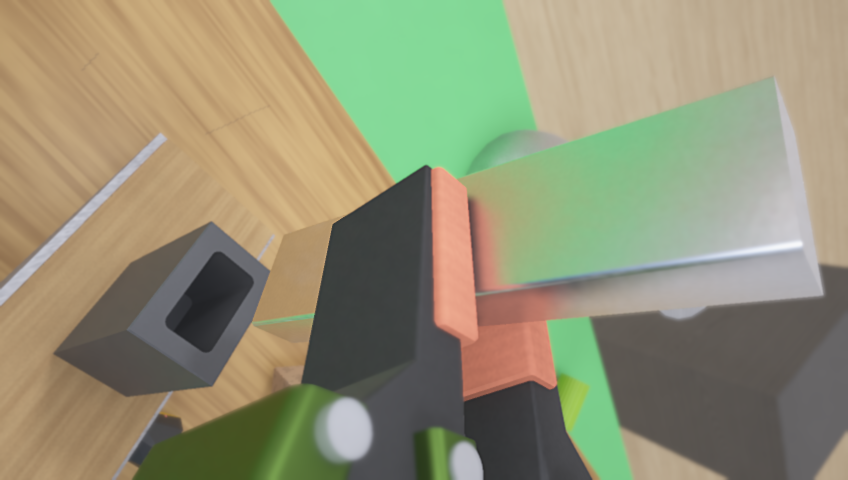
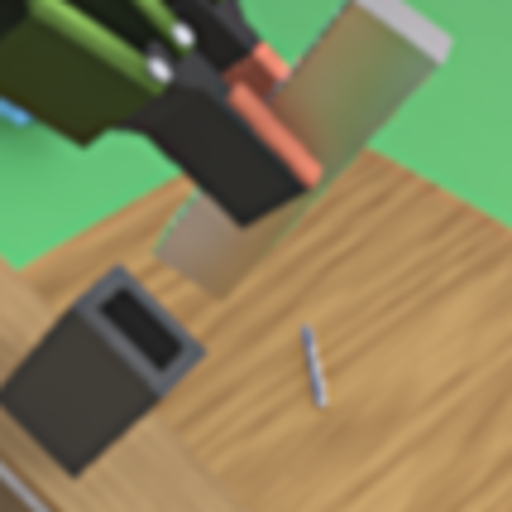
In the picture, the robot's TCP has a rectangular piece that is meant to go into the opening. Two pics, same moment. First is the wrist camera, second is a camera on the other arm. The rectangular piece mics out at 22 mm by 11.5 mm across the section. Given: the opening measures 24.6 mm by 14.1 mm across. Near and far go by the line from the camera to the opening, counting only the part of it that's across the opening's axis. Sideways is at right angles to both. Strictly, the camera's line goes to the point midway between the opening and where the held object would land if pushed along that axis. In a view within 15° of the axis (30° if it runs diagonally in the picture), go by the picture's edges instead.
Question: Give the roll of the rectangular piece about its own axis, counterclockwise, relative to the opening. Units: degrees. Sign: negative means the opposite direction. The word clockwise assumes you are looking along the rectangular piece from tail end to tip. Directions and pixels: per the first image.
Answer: 13
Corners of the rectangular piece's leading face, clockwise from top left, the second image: (165, 227), (237, 276), (223, 304), (150, 254)
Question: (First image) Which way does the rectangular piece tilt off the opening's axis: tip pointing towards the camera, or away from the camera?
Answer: Away
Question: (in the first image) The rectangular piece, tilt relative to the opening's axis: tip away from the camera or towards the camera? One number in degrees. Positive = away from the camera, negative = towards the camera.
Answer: 2
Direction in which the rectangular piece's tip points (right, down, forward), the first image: [-0.74, 0.18, 0.64]
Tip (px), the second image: (194, 265)
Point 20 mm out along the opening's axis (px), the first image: (255, 286)
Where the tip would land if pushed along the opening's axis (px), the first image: (215, 309)
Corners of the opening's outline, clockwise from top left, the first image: (217, 247), (256, 280), (208, 356), (161, 323)
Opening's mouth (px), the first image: (212, 300)
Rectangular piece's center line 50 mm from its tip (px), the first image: (471, 249)
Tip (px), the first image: (289, 287)
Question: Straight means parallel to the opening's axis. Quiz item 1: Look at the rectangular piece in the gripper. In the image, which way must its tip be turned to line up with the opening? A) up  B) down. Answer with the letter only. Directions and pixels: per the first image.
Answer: B
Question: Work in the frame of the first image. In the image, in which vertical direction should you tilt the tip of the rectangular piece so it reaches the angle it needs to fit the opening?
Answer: Down
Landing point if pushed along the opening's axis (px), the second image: (133, 327)
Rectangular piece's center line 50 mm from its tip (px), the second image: (296, 143)
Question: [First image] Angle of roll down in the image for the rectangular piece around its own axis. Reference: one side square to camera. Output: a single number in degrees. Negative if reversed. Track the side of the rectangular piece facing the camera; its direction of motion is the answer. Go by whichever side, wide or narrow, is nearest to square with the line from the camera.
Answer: -34
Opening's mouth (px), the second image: (141, 328)
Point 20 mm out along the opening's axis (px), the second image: (178, 290)
